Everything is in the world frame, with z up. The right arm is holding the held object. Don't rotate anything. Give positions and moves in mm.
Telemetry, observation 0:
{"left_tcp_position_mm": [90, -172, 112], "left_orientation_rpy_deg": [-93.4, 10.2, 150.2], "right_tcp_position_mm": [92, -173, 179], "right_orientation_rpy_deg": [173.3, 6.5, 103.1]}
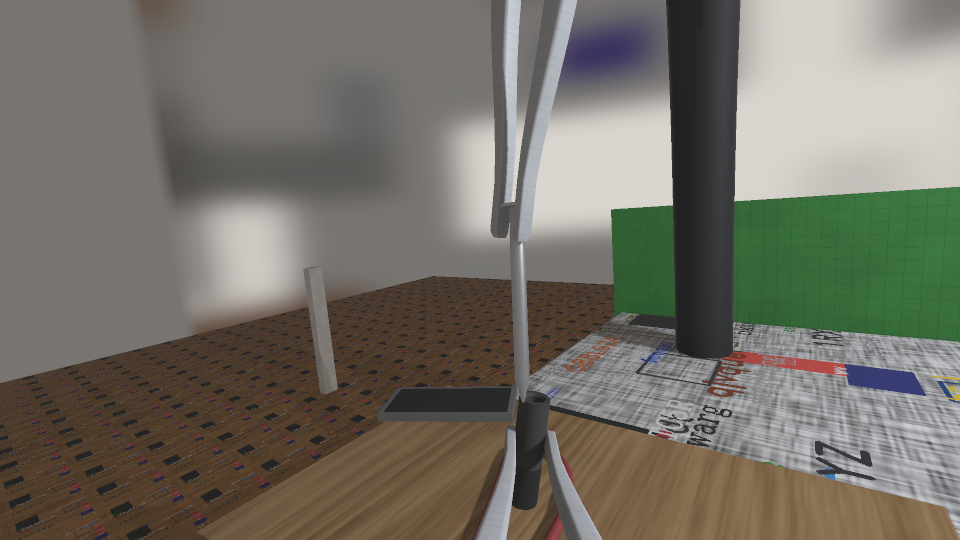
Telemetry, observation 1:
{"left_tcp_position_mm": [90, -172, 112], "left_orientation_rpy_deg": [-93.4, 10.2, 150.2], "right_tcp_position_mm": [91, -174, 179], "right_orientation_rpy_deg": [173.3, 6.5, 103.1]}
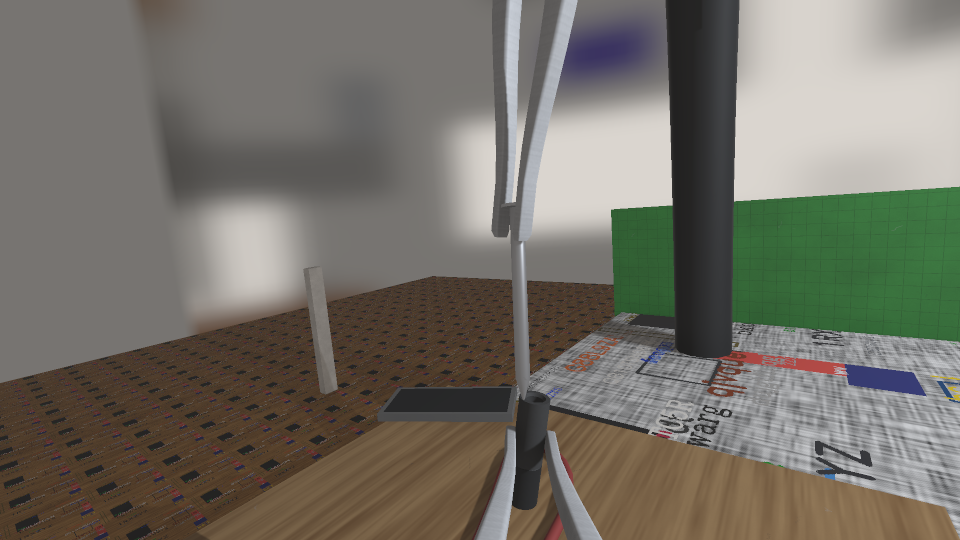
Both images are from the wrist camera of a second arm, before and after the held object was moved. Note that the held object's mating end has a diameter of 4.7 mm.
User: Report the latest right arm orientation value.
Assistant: [173.3, 6.5, 103.1]
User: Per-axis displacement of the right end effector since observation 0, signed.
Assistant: [-1, -1, 0]
